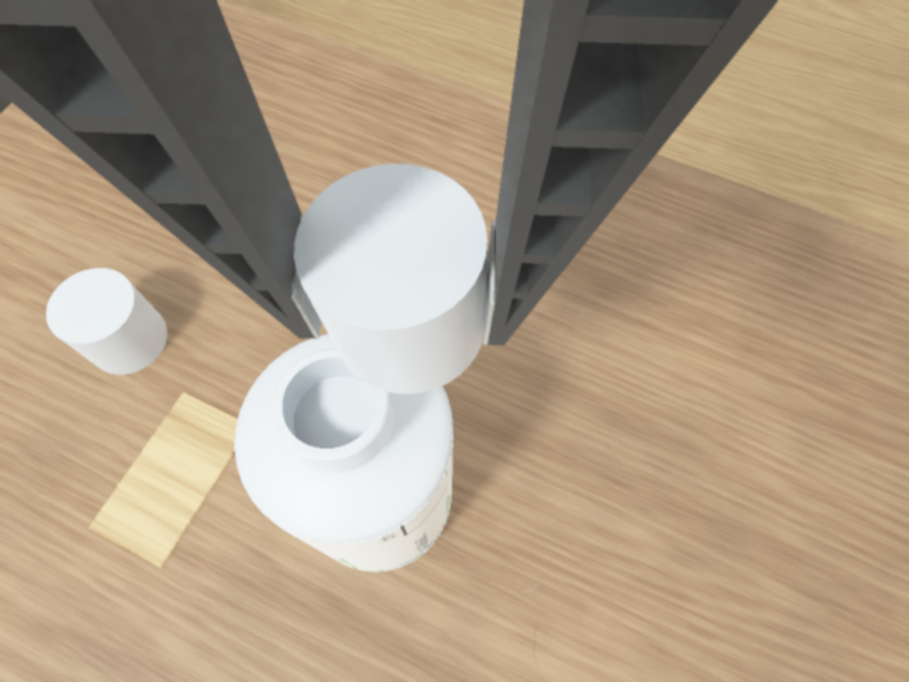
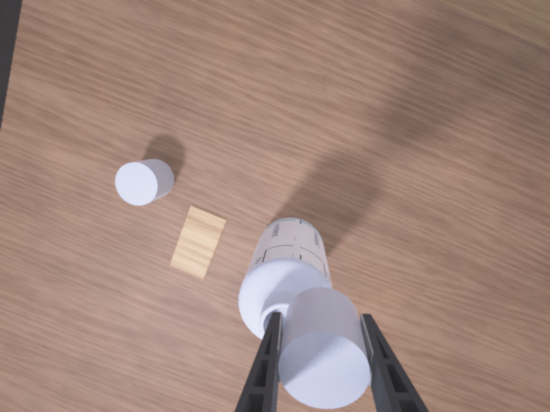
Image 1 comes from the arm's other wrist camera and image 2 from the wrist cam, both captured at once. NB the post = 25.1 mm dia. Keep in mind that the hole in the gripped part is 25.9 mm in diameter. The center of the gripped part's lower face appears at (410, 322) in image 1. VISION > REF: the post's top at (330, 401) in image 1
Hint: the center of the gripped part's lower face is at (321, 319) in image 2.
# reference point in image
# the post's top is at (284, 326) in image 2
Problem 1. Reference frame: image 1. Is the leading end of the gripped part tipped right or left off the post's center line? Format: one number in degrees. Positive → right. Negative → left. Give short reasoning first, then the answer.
Leading end at (410, 322)
30 mm back along its center line: (390, 242)
If it were straight, that would be at (400, 239)
The difference has a component of 10.1 px left
At about 6.25 px/mm, that's 10.1 / 6.25 = 1.6 mm
Its rear end leans asin(1.6 / 30) = 3° that way, so its leading end points right
Final answer: 3
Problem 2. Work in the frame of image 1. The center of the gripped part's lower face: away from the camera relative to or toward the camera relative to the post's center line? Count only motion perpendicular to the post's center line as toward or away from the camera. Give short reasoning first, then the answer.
Image 1: leading end at (410, 322), post at (330, 401)
Image 2: leading end at (321, 319), post at (284, 326)
Let g be the gap along the axis, d the offset away from image 1's camera, and s the offset to the right in image 1
s ≈ 20.5 mm
In image 1 it looks 6.8 mm out along the axis: 0.37 g + 0.91 d - 0.19 s = 6.8
In image 2 it looks -4.7 mm out along the axis: 0.56 g - 0.75 d - 0.36 s = -4.7
Solving: g = 13.3 mm, d = 6.3 mm
Final answer: Away
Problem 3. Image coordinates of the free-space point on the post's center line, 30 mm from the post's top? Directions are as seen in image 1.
(300, 344)
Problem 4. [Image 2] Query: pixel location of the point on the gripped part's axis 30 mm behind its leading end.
(323, 371)
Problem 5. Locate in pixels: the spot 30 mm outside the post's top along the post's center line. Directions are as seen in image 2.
(280, 372)
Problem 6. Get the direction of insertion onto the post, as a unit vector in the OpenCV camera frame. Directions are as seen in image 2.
[0.08, -0.23, 0.97]
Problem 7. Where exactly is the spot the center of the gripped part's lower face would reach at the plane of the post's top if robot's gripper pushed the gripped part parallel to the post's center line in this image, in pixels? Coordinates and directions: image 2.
(319, 303)
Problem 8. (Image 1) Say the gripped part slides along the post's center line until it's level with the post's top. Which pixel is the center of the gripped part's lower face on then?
(413, 348)
